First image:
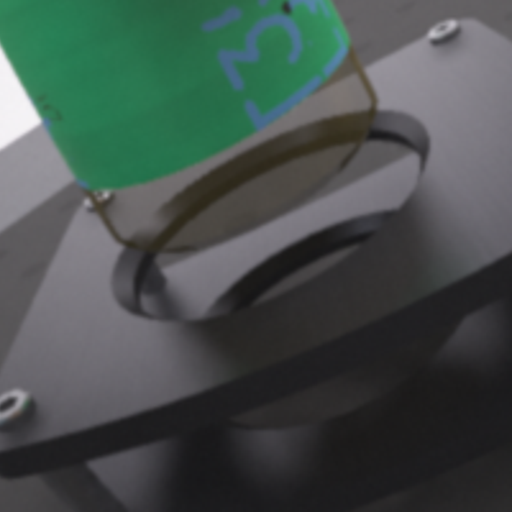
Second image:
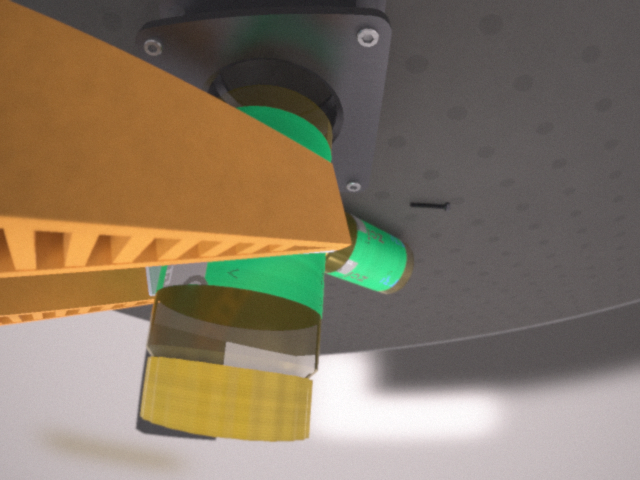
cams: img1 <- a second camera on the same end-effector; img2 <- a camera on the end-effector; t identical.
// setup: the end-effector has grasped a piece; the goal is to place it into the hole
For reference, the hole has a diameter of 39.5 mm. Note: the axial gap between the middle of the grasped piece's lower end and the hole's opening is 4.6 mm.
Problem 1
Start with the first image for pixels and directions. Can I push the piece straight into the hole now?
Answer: Yes. It's lined up and straight, so guide it straight in.
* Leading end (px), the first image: [247, 171]
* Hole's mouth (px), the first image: [264, 204]
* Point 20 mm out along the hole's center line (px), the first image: [187, 65]
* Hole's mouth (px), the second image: [269, 117]
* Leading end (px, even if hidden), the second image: [268, 128]
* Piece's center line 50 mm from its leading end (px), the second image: [239, 300]
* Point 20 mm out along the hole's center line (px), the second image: [258, 171]
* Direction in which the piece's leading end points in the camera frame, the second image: [0.06, -0.90, 0.44]
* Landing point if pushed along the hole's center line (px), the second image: [271, 117]
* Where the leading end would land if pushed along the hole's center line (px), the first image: [265, 202]
